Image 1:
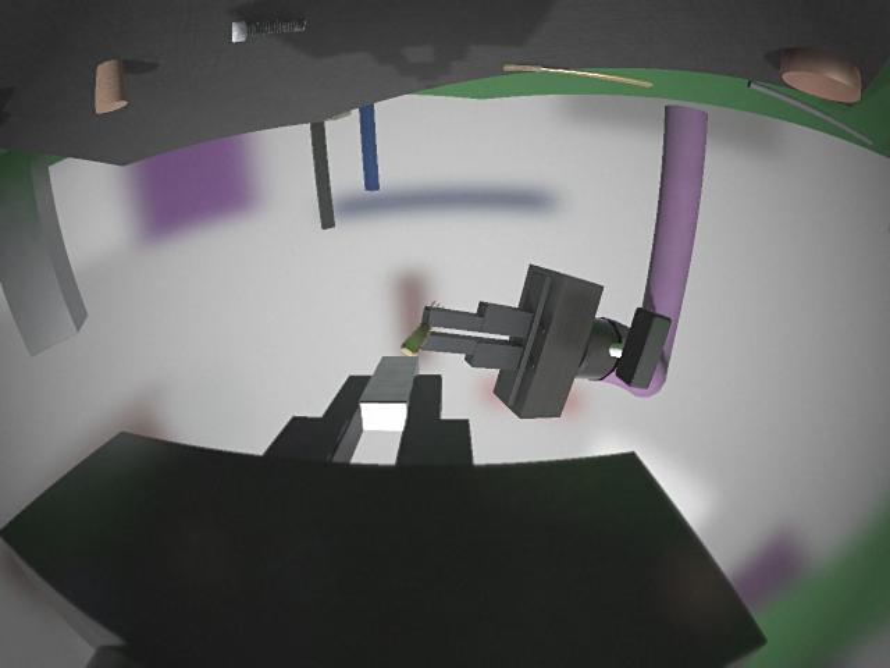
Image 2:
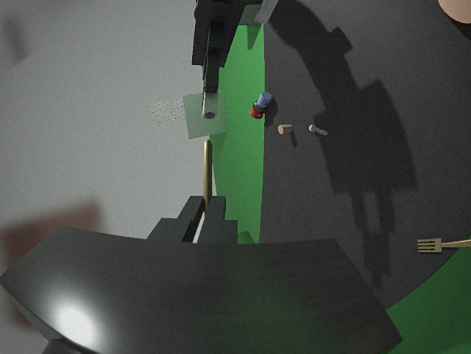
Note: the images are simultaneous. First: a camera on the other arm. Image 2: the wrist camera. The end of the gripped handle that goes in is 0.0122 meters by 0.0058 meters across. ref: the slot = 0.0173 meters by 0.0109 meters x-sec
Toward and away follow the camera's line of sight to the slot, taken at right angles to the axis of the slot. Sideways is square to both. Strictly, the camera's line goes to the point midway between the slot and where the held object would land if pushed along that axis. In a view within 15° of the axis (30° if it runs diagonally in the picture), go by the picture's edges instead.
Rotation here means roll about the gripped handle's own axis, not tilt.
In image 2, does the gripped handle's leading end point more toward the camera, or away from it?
Away
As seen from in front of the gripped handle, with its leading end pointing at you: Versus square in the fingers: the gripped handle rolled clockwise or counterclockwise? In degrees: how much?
Clockwise, 19 degrees
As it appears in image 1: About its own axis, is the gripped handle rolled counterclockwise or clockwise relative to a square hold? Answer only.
Clockwise
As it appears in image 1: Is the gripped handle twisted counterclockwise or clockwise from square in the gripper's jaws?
Clockwise
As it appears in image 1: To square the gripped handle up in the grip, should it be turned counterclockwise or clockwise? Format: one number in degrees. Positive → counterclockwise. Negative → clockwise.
19
